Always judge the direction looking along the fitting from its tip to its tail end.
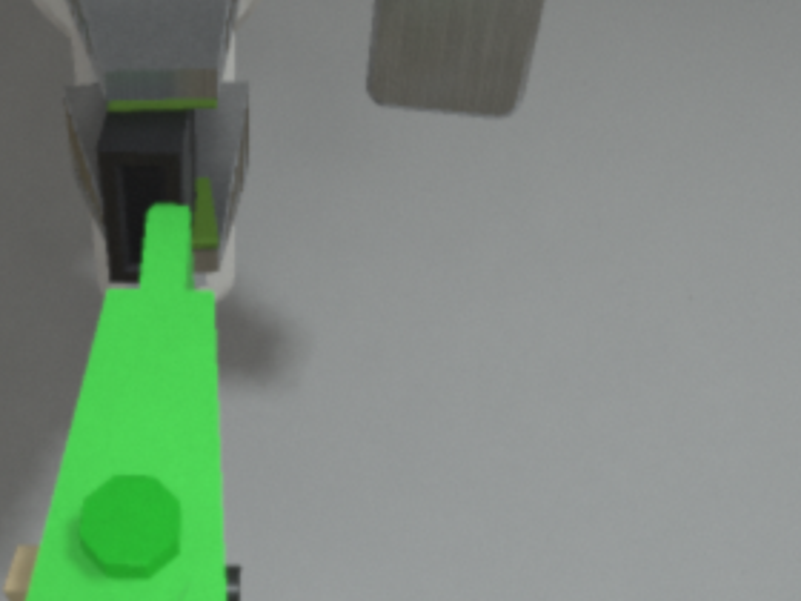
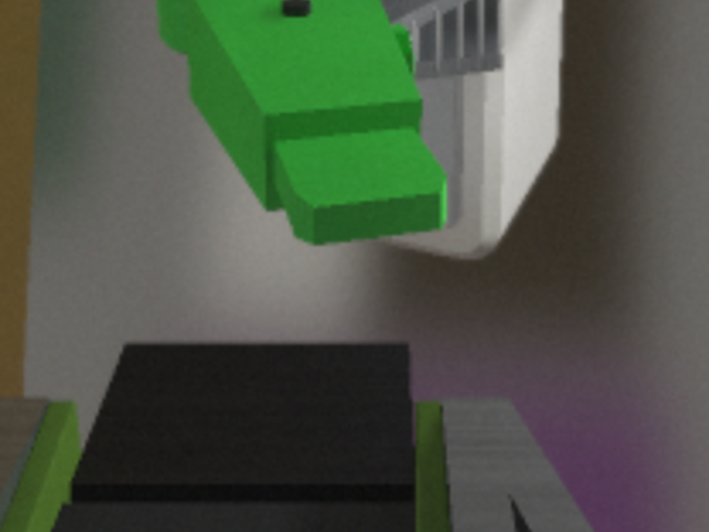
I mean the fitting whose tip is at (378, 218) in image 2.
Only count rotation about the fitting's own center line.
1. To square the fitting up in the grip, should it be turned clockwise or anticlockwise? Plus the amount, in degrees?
0 degrees
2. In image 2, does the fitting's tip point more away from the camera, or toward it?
toward
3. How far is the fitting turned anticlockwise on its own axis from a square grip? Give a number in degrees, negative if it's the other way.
0
